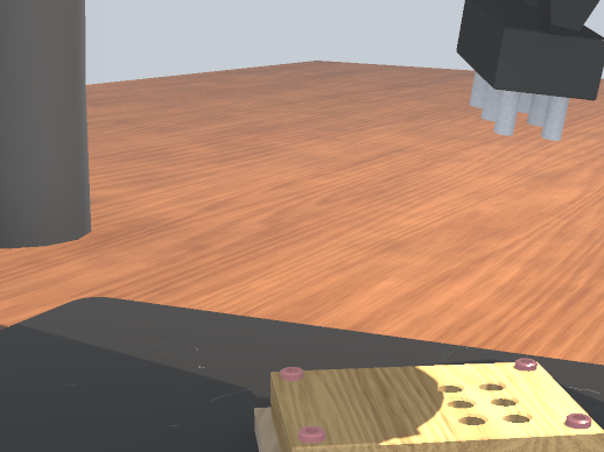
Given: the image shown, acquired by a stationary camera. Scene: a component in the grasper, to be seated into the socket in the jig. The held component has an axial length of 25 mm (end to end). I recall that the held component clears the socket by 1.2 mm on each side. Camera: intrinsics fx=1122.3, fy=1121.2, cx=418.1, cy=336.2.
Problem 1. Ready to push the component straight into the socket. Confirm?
No. Swing the component's back end 8 degrees to the left and 7 degrees further from the camera, pivoting on its leading end. Shift the component 4 mm to the left and 3 mm further from the camera. Then guide it straight in.
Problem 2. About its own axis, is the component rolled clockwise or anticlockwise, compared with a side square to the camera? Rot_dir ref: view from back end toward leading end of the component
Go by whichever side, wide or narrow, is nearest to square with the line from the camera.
anticlockwise
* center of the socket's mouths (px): [481, 401]
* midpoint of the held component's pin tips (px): [513, 121]
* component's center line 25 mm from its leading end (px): [533, 19]
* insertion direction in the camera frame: [-0.03, 0.95, 0.30]
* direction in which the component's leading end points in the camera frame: [-0.16, 0.89, 0.42]
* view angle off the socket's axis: 69 degrees
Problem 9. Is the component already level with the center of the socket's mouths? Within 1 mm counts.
no
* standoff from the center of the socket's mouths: 75 mm
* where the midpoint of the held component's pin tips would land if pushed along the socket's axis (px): [496, 406]
